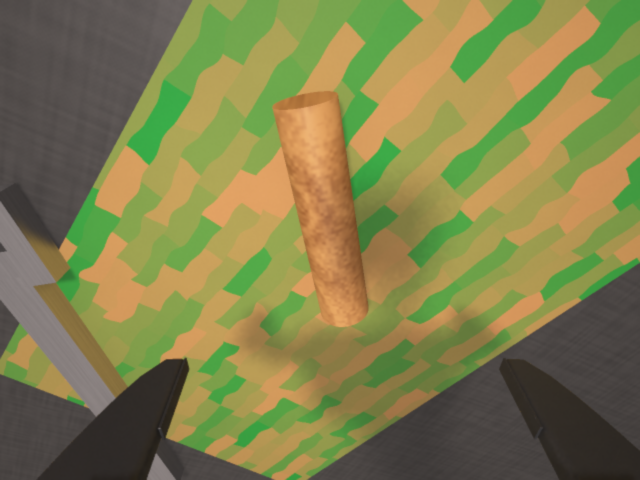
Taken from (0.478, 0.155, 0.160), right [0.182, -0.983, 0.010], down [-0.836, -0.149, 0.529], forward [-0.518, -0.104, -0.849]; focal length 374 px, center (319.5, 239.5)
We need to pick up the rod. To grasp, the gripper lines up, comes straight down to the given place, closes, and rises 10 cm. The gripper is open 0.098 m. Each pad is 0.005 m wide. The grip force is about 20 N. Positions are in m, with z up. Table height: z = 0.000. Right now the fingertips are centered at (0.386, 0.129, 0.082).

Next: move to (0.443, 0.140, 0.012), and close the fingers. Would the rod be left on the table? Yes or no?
No

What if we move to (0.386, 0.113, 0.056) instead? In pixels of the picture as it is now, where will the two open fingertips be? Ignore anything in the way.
(252, 313) and (513, 314)

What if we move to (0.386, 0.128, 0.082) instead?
(191, 363) and (504, 363)

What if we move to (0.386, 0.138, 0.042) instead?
(195, 280) and (439, 281)

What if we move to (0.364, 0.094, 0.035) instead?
(295, 321) and (508, 321)
